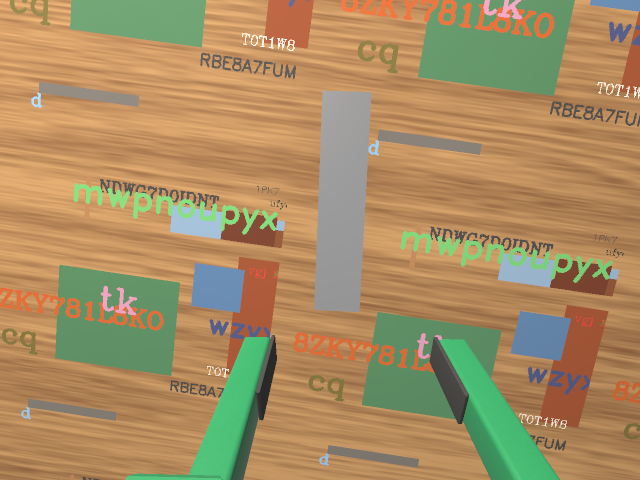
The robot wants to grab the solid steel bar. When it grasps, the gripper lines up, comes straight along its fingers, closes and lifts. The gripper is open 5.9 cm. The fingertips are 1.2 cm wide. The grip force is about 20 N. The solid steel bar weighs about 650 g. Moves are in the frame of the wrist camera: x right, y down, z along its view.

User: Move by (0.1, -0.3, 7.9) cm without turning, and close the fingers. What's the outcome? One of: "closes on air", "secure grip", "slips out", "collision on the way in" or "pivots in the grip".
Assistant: pivots in the grip

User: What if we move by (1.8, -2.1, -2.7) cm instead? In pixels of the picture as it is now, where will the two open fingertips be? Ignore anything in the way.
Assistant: (322, 309) and (533, 311)

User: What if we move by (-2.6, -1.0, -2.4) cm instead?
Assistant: (175, 345) and (377, 348)

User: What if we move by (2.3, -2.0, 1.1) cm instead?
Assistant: (334, 289) and (475, 290)

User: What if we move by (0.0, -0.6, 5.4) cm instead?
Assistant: (291, 300) and (392, 301)

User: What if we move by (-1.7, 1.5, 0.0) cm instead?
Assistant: (232, 385) and (386, 387)

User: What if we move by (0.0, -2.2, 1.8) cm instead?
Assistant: (282, 283) and (414, 284)

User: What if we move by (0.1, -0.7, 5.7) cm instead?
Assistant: (293, 296) and (392, 297)

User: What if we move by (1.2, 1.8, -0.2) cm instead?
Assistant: (307, 397) and (466, 400)
